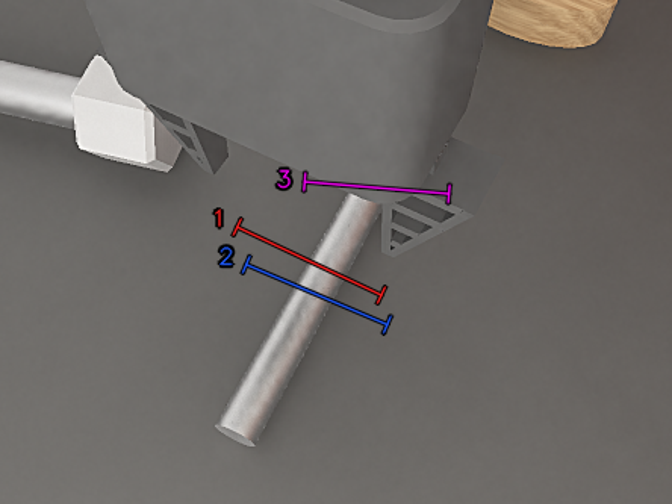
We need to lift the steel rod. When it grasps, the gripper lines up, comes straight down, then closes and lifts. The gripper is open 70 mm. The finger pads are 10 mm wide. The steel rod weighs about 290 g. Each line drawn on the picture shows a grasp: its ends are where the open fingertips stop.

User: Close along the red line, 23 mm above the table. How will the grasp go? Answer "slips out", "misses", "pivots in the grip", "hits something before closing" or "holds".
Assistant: misses
